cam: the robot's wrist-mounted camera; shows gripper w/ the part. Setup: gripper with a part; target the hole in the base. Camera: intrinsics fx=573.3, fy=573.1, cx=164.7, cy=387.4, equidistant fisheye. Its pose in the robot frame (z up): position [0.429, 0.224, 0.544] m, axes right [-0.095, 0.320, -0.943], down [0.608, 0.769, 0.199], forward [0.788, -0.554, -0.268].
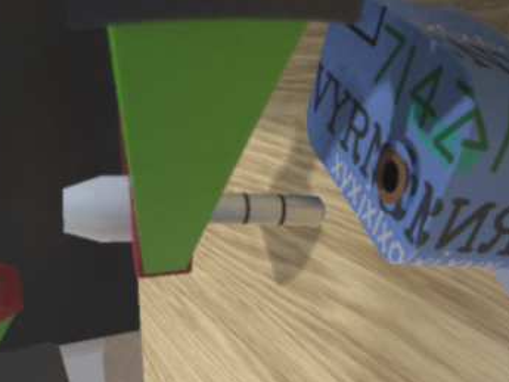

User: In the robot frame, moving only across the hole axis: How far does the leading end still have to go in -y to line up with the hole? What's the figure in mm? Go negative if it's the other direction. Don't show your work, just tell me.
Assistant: -0.8
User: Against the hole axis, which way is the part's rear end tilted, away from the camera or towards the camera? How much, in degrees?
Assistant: 0 deg
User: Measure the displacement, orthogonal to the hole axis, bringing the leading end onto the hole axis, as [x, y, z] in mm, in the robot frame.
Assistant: [-10.4, 0.8, 0.1]
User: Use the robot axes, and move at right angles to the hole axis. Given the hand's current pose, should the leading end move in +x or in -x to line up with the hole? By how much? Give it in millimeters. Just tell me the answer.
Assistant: 10.4 mm -x
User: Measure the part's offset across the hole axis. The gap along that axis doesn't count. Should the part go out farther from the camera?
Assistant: No
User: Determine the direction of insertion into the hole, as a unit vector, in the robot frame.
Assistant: [0.00, 0.18, -0.98]
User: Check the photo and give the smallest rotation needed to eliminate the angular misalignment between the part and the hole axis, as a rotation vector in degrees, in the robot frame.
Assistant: [0, 0, 0]
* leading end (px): (320, 211)
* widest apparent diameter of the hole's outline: 33 px
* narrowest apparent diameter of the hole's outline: 18 px
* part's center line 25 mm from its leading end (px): (203, 208)
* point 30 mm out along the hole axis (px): (252, 166)
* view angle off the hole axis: 58 deg
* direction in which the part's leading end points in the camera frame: [0.98, -0.06, 0.17]
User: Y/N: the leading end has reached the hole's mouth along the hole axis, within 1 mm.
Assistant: no
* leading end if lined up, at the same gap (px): (335, 171)
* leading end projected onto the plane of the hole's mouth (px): (373, 214)
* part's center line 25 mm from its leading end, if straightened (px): (203, 208)
